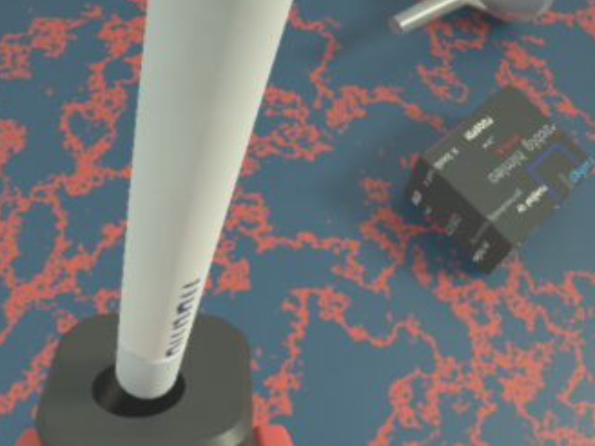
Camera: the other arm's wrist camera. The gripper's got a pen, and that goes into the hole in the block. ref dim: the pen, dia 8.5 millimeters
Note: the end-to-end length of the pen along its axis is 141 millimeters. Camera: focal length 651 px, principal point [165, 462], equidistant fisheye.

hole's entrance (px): [138, 386]
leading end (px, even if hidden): [145, 372]
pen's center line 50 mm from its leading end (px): [194, 118]
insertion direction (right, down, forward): [0.03, 0.69, 0.72]
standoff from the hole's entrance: 2.0 mm
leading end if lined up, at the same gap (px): [137, 375]
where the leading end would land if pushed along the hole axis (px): [146, 383]
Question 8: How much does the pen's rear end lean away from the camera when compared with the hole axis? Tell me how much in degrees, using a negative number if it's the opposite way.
-29.7
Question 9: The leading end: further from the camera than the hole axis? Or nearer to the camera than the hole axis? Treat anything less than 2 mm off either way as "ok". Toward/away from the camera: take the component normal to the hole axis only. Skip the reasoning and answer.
ok
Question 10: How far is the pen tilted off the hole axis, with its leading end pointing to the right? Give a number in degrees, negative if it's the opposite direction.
-5.1
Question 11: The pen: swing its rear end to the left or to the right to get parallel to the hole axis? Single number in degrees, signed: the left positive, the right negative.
5.1
